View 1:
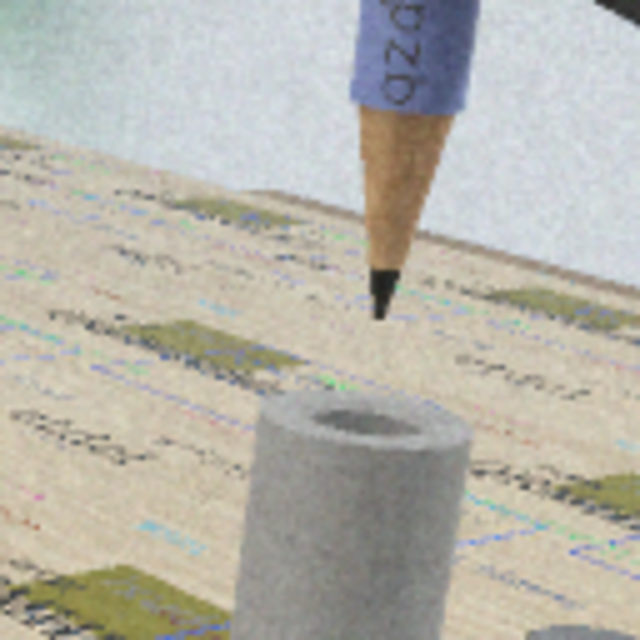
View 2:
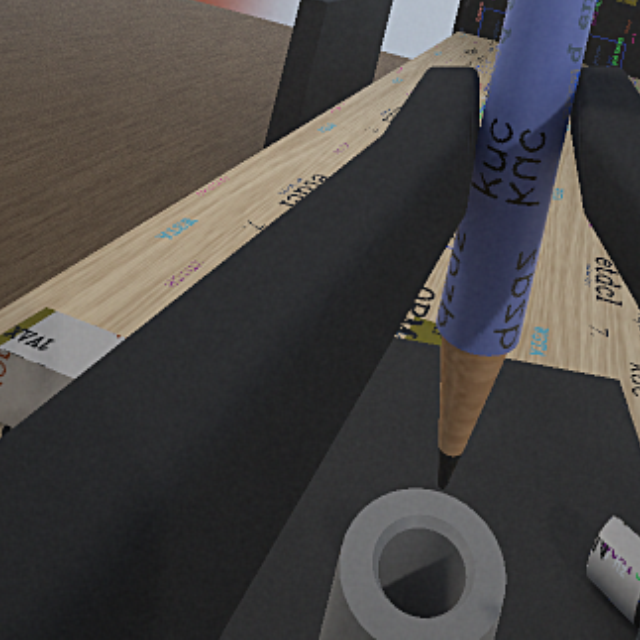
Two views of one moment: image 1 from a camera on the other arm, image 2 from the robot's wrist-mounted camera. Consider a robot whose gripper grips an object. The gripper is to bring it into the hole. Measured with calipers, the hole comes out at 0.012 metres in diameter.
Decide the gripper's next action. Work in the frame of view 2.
It's lined up and straight, so slide it straight in.
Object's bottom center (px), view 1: (378,318)
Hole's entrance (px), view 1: (365,417)
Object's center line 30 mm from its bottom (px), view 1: (418,18)
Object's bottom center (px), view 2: (442,485)
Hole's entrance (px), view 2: (424,562)
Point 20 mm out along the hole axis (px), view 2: (460,416)
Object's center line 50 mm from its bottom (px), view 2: (524,121)
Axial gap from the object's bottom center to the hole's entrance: 10.5 mm
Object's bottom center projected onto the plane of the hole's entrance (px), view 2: (423,561)
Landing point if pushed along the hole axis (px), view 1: (364,417)
